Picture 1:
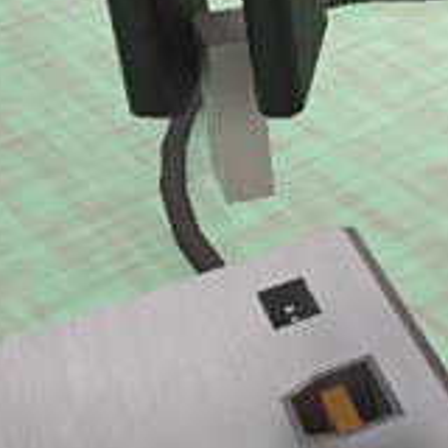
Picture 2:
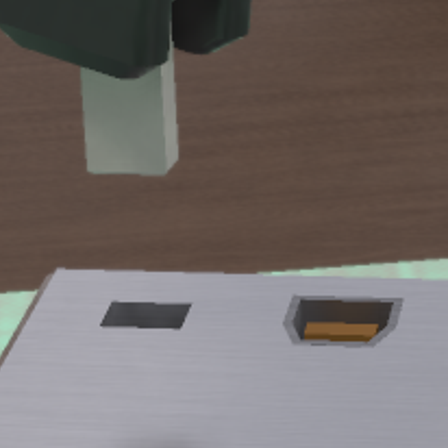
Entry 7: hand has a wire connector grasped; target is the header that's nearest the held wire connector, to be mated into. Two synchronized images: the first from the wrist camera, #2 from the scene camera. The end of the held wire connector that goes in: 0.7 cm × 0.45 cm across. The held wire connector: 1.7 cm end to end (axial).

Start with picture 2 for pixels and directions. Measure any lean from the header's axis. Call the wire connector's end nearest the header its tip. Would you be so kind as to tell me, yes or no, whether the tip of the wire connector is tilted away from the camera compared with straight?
No

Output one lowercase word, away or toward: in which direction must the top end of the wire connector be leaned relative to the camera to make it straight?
toward

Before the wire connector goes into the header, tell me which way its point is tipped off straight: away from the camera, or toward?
Toward

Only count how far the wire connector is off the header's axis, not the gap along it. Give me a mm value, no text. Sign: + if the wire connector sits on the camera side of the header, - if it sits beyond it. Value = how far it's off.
1.4

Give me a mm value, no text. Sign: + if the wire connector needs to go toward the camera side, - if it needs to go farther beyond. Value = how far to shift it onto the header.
-1.4

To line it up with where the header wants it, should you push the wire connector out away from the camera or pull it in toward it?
Push out
